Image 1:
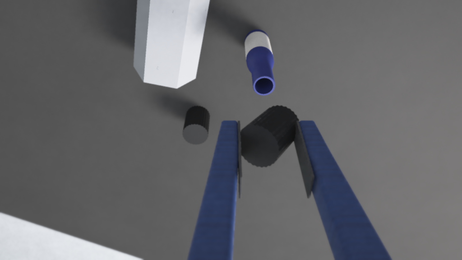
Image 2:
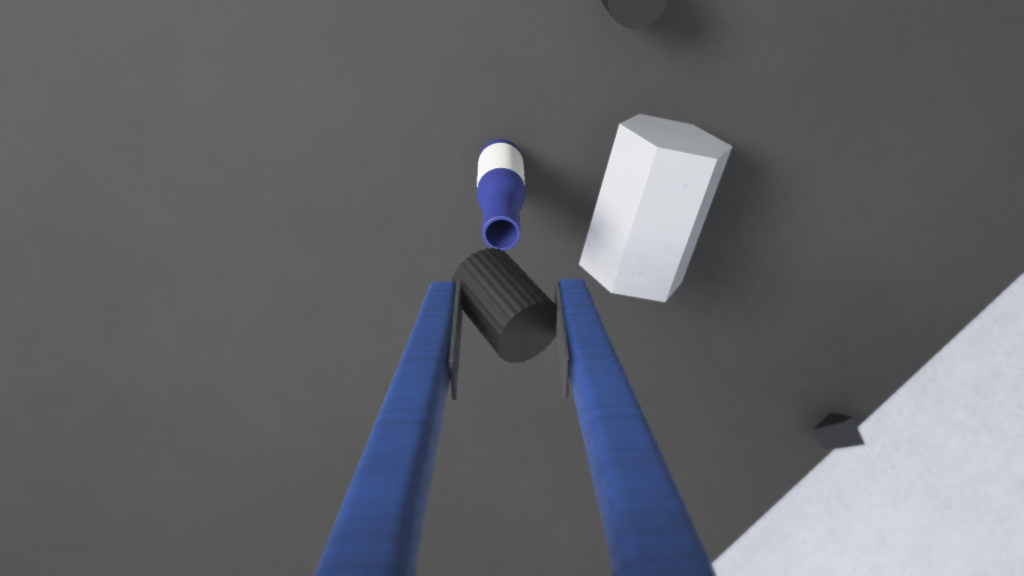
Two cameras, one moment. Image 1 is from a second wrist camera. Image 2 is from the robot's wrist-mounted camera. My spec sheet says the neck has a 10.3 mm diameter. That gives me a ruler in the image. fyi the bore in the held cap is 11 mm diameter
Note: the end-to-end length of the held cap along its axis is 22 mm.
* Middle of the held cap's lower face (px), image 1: (280, 124)
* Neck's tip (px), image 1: (264, 86)
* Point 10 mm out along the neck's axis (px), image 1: (265, 97)
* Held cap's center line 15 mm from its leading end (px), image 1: (265, 139)
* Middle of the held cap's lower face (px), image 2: (481, 277)
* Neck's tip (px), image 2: (501, 233)
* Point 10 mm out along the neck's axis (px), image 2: (501, 251)
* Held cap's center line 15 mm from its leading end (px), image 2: (514, 315)
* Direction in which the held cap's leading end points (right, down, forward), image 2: [-0.51, -0.56, 0.65]
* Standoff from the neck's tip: 27 mm
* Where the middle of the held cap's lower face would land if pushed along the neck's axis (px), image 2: (483, 226)
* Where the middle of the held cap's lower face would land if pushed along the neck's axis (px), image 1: (273, 90)
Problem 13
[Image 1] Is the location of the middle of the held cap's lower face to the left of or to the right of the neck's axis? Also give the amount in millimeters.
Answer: 4 mm right
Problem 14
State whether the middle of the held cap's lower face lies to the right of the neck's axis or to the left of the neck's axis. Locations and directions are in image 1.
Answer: Right
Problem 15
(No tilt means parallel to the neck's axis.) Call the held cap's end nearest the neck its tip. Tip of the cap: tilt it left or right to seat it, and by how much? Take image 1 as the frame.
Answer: Left by 26°
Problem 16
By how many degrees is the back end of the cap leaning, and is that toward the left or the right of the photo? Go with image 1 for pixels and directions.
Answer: 26°, toward the left.
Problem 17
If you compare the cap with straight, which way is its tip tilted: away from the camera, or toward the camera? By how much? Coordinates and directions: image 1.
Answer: Away from the camera, 18 degrees
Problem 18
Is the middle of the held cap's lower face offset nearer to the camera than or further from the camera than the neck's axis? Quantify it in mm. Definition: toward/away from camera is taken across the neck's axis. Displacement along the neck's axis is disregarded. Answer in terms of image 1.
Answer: 3 mm further
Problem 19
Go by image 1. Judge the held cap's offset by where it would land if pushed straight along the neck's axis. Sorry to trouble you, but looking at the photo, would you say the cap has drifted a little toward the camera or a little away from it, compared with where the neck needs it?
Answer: away
